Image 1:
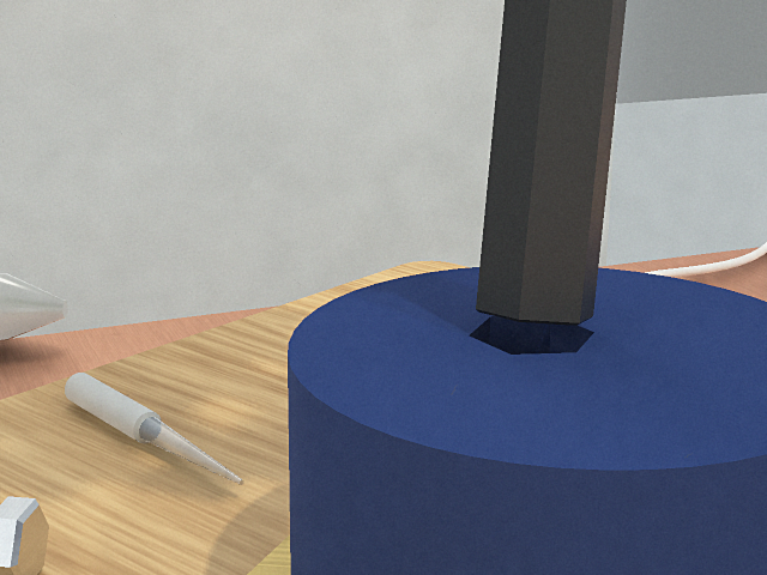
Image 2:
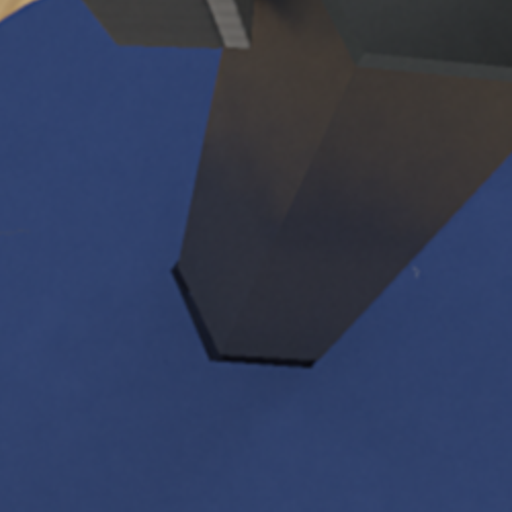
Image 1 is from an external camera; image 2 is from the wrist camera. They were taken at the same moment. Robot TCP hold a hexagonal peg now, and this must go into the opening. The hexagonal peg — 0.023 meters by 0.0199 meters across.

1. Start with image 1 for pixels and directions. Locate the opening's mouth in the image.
(531, 333)
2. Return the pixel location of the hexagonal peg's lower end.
(534, 315)
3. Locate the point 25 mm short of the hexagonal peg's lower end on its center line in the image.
(547, 183)
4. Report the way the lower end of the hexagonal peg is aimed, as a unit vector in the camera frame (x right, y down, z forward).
[-0.08, 0.99, 0.13]
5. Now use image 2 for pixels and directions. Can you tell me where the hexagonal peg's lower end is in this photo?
(275, 273)
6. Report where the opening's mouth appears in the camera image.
(270, 277)
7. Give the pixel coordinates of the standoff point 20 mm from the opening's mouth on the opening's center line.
(251, 240)
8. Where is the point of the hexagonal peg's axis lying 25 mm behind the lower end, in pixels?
(299, 227)
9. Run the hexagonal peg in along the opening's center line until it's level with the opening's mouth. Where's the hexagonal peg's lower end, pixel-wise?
(278, 278)
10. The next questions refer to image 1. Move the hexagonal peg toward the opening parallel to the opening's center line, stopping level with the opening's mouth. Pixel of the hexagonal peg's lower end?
(533, 332)
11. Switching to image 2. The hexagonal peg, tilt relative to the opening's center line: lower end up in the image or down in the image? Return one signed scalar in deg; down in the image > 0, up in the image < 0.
0
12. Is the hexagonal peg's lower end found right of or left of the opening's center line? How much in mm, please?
1 mm right
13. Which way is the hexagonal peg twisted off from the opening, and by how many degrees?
Counterclockwise, 2°
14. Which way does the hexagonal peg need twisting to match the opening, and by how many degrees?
Clockwise, 2°
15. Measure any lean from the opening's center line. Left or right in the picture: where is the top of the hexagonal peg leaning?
Right
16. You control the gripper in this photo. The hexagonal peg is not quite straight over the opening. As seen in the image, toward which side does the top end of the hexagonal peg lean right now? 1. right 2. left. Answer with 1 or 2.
1
